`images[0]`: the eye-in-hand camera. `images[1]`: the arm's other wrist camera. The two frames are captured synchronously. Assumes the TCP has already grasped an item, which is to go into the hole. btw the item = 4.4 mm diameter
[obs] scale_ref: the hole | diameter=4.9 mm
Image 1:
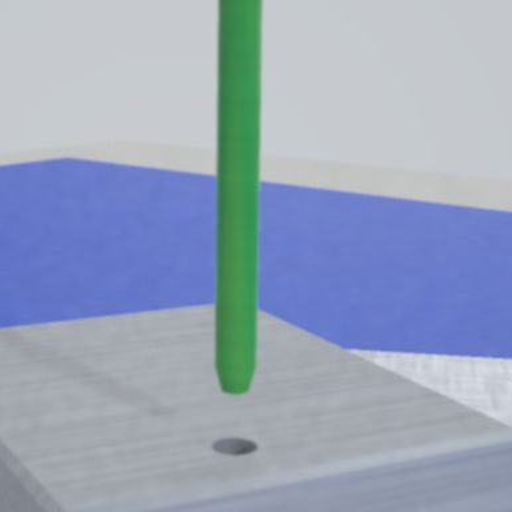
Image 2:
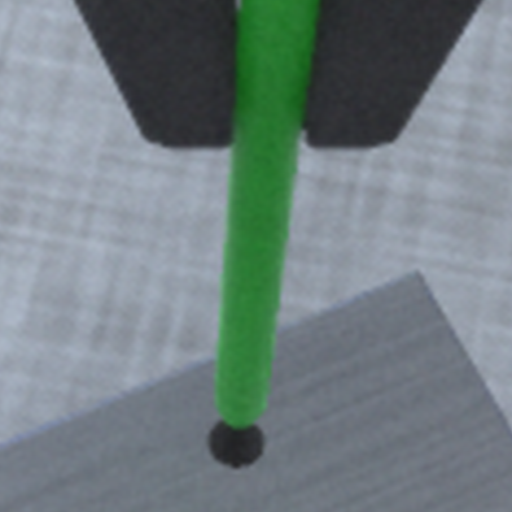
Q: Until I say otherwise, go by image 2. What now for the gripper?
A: It's lined up and straight, so slide it straight in.
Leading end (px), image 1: (235, 390)
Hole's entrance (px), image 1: (234, 446)
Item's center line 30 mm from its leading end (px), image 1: (239, 98)
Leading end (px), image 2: (239, 412)
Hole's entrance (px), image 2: (236, 441)
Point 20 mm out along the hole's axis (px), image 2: (247, 335)
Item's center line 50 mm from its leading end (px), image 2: (274, 48)
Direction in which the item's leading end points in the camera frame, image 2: [0.00, 0.36, 0.93]
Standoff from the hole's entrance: 6.1 mm
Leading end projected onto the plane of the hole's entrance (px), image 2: (236, 442)
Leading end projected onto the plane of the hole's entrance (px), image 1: (234, 446)
